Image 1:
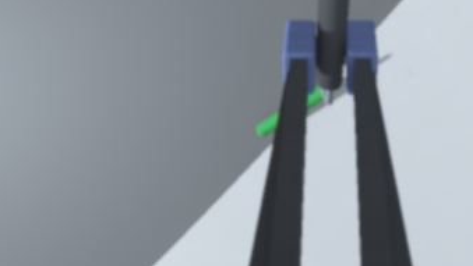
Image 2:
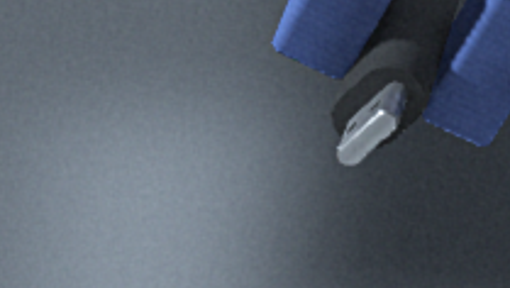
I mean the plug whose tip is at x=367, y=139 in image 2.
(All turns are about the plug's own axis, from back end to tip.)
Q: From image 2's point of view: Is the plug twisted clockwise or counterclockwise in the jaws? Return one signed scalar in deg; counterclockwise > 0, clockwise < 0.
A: -15.0

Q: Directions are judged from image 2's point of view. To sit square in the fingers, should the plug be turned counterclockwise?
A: Yes

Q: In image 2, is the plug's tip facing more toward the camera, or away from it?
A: Toward

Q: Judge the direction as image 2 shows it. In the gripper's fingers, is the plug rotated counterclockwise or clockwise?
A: Clockwise
